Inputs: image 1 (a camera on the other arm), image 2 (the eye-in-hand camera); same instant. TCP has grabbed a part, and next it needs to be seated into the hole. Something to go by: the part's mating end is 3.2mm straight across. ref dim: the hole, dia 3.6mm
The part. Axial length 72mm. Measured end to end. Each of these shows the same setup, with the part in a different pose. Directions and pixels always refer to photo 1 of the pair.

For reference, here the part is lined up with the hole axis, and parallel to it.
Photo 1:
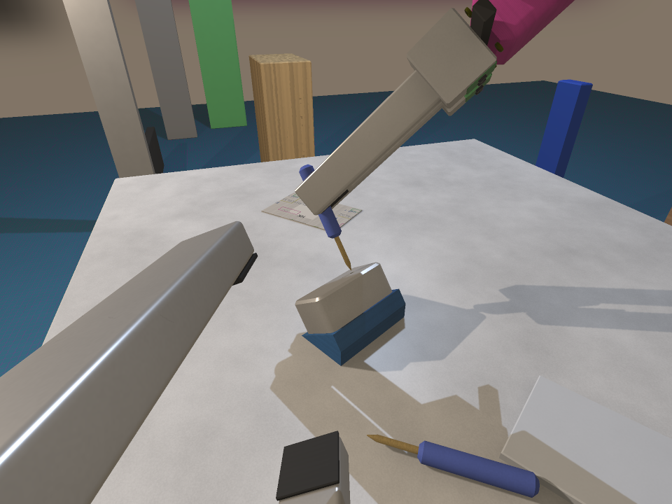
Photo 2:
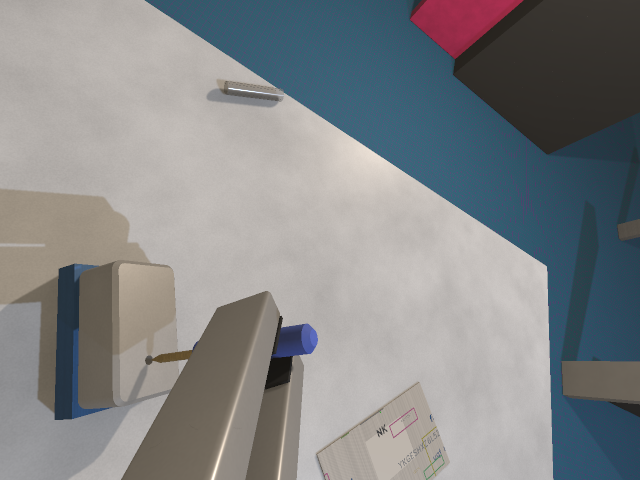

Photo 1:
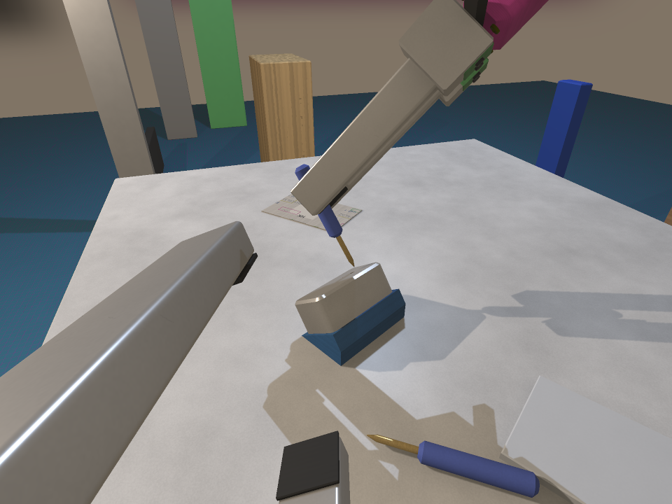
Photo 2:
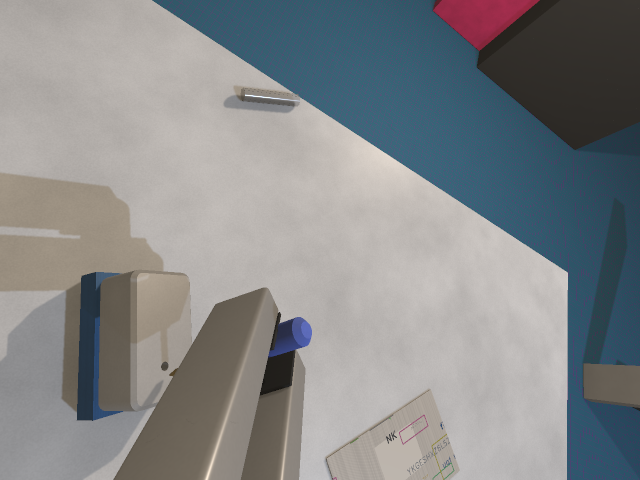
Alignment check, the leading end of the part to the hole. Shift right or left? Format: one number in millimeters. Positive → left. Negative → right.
2.8

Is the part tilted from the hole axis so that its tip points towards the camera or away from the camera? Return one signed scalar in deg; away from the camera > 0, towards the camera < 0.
11

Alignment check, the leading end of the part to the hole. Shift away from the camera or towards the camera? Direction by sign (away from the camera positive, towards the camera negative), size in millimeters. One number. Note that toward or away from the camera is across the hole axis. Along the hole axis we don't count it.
-2.3

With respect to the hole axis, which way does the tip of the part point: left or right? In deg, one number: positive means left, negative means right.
-4

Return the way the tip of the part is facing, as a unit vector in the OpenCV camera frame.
[0.46, 0.85, 0.26]

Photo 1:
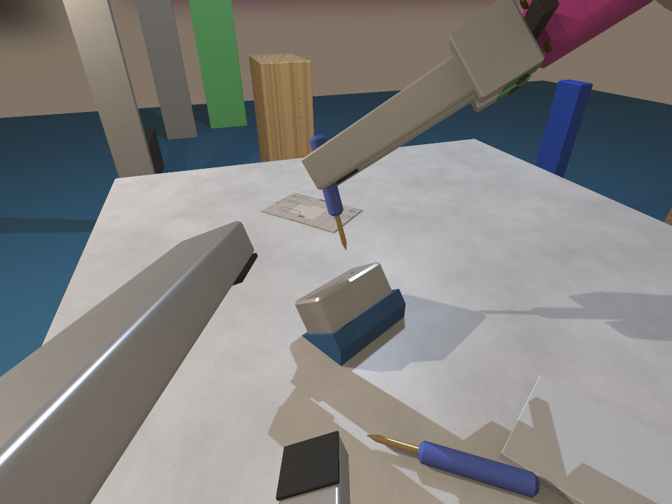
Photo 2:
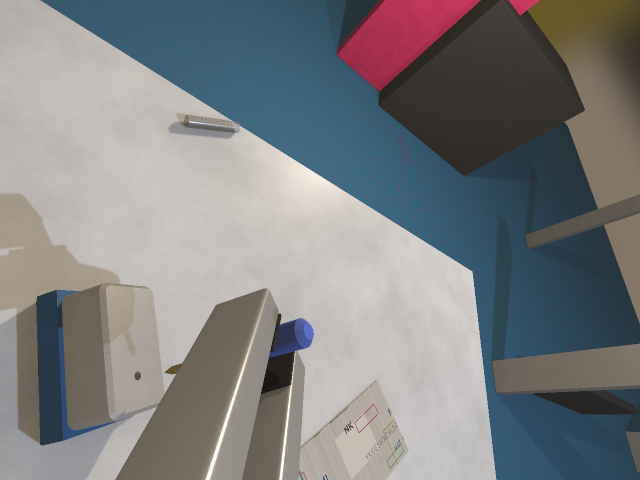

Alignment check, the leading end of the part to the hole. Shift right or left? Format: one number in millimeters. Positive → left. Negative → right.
2.3

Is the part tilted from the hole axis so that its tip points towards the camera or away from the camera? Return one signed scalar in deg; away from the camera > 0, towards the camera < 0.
13

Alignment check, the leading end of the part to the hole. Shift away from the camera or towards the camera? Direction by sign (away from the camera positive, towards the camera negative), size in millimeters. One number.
0.6

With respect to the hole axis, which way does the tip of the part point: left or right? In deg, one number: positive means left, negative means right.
9

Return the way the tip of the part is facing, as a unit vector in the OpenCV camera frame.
[0.25, 0.92, 0.30]

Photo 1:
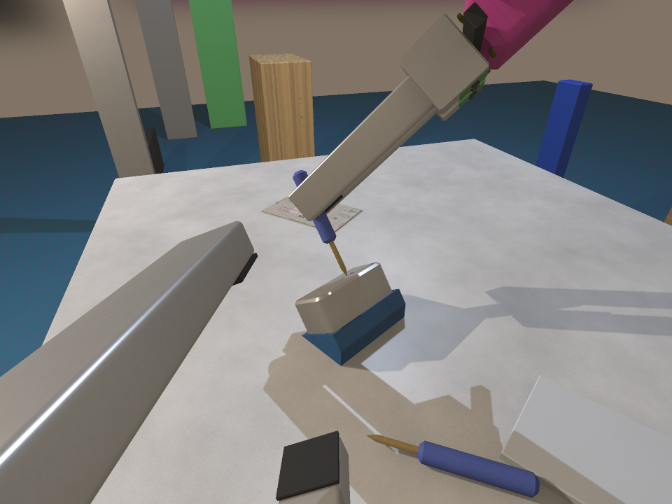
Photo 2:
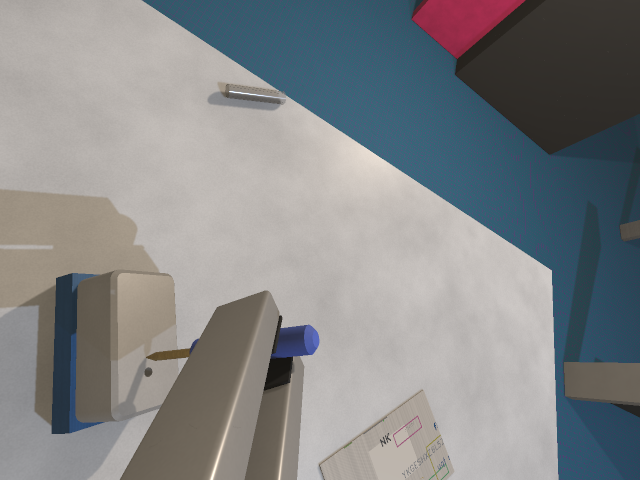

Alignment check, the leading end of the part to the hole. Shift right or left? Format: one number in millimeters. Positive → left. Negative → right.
-3.9

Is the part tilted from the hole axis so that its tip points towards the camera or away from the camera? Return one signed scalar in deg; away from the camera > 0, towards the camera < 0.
-3

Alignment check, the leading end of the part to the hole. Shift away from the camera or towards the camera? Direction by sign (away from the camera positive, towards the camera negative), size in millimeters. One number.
4.0

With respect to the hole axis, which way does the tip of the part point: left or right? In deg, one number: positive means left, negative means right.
-1

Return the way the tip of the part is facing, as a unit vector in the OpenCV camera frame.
[0.43, 0.90, 0.02]
